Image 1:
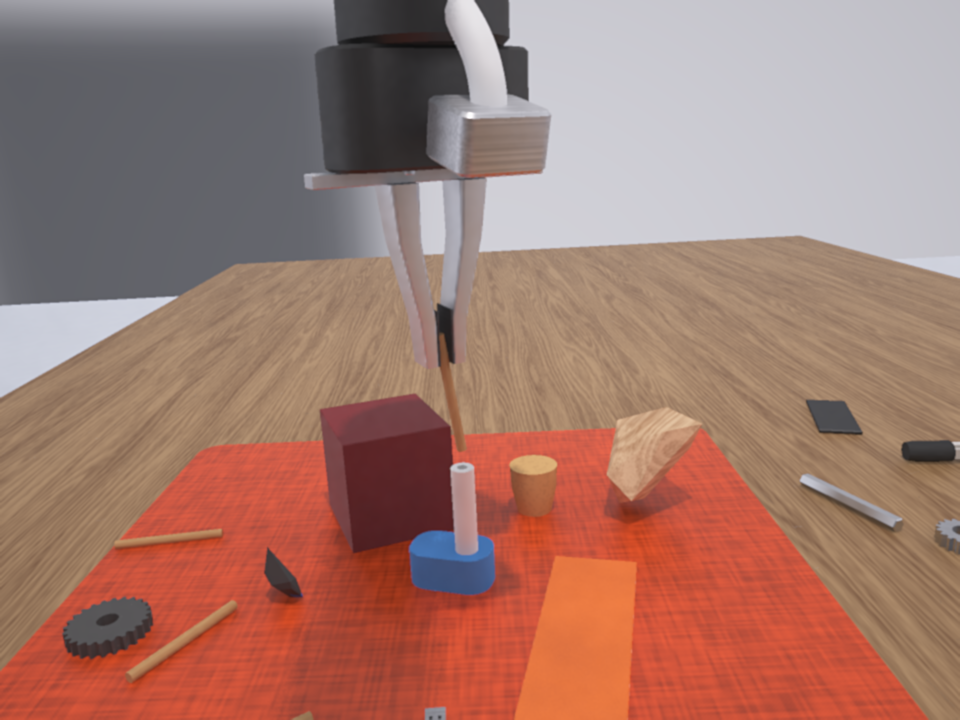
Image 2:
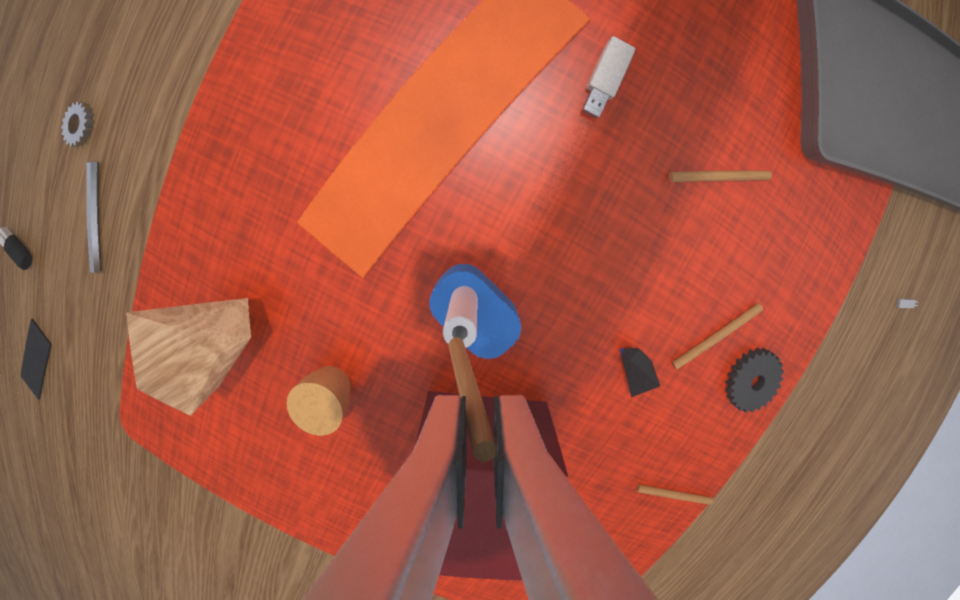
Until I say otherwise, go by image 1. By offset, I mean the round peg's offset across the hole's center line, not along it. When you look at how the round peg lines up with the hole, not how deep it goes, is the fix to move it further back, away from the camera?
No

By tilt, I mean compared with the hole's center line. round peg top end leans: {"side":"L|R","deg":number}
{"side":"L","deg":8}

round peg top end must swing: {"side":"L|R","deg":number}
{"side":"R","deg":8}

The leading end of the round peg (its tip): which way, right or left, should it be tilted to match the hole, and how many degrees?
Left, 8°

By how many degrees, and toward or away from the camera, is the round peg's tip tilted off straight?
3 degrees, away from the camera.

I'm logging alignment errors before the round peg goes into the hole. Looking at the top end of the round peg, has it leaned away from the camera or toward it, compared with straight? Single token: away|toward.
toward
